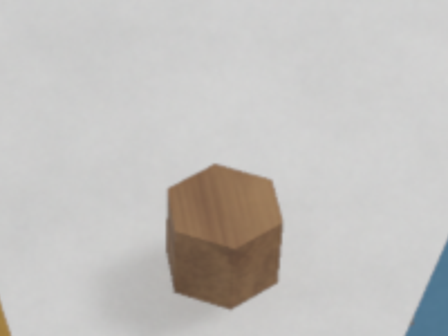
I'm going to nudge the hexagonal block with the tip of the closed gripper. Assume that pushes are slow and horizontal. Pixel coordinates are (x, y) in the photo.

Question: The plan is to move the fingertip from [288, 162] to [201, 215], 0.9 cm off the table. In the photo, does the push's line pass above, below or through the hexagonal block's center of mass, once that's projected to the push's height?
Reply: Above it

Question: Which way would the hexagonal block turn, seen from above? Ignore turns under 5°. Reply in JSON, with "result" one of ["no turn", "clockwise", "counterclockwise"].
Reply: {"result": "counterclockwise"}
